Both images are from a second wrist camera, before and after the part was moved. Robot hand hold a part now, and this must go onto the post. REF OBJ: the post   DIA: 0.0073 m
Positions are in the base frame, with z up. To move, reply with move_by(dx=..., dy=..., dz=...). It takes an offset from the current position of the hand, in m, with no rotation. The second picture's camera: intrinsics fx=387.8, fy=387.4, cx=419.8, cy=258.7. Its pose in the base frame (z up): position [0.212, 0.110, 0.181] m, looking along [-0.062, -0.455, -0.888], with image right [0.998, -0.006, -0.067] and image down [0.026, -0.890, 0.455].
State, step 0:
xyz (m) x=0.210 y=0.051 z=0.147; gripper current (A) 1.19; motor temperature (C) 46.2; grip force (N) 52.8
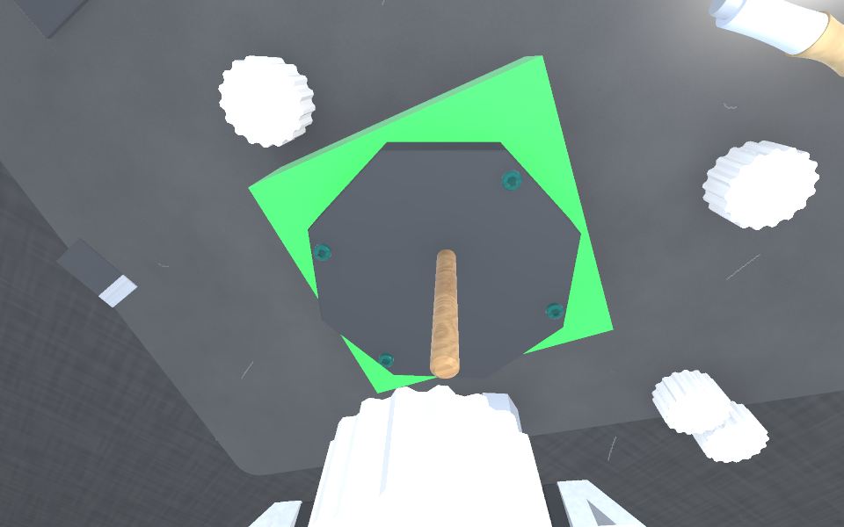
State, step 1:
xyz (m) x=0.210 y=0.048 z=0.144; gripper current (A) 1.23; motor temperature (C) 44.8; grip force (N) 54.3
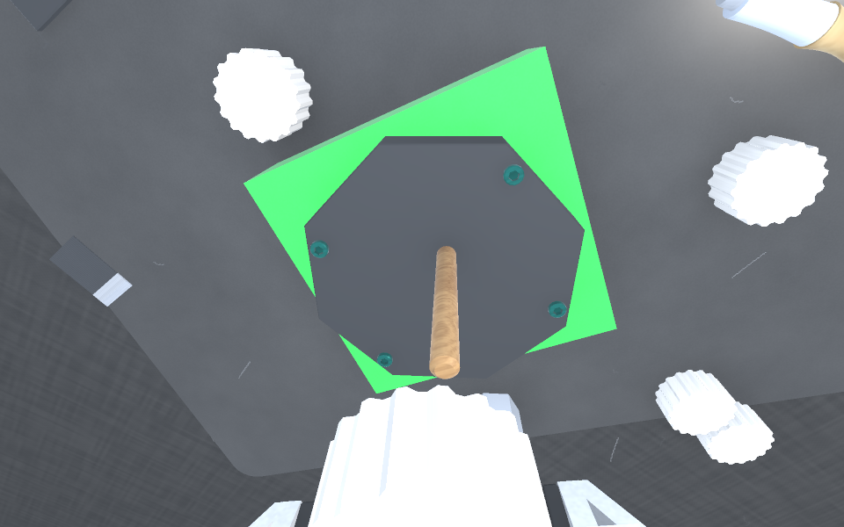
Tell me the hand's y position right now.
0.048
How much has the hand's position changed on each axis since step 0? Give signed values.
x=0.000 y=-0.003 z=-0.003
